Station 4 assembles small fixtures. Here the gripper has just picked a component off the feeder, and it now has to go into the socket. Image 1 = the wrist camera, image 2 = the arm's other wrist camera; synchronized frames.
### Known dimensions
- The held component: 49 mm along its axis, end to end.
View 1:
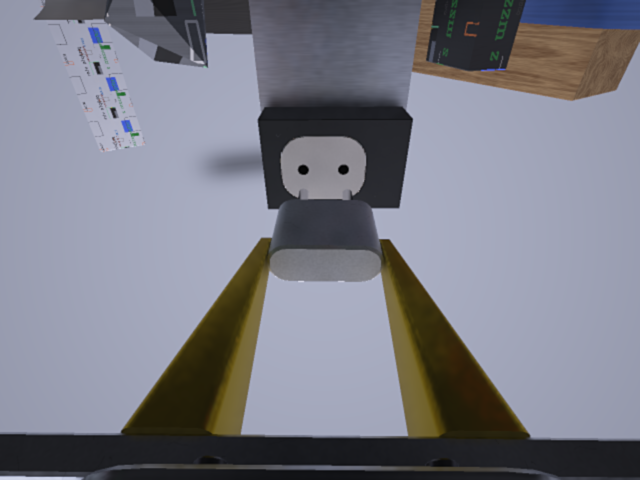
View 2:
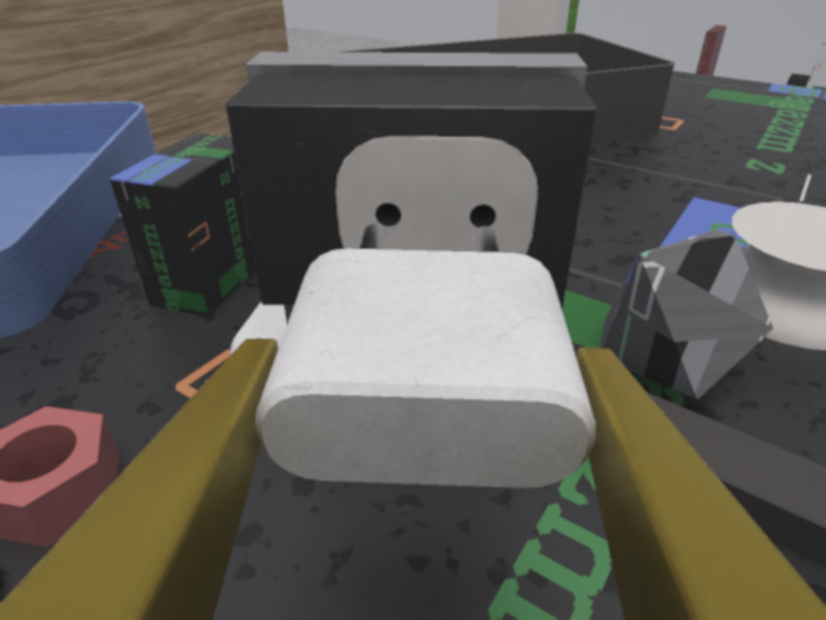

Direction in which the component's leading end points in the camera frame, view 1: [0.00, -0.58, 0.82]
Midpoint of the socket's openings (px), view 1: [323, 169]
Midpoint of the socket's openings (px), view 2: [435, 215]
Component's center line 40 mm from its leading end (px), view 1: [325, 249]
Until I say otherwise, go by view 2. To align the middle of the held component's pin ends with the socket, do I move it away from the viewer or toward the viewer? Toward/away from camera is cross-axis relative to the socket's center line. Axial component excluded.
Away
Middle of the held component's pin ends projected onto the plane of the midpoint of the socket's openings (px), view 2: [432, 197]
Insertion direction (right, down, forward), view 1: [-0.01, -0.57, 0.82]
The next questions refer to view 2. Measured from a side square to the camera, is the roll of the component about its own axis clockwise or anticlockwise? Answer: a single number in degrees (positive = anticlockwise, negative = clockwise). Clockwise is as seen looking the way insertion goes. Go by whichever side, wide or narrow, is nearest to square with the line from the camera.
0
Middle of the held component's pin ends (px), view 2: [429, 235]
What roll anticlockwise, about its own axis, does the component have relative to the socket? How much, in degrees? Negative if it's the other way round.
-1
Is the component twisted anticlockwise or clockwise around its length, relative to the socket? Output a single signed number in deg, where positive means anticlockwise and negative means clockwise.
-1
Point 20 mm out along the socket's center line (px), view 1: [323, 189]
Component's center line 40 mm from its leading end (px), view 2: [425, 389]
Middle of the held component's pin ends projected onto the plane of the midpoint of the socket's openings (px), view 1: [325, 177]
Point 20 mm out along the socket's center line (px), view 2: [433, 266]
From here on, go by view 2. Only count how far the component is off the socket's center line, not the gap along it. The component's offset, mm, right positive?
-0.9 mm
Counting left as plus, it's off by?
0.9 mm
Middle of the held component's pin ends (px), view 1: [325, 192]
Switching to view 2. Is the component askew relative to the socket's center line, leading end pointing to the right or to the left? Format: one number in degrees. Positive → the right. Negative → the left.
-1
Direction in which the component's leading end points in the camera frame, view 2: [0.04, -0.56, 0.82]
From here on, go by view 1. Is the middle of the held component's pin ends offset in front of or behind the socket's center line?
Behind
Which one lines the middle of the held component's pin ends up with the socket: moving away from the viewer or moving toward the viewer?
Toward
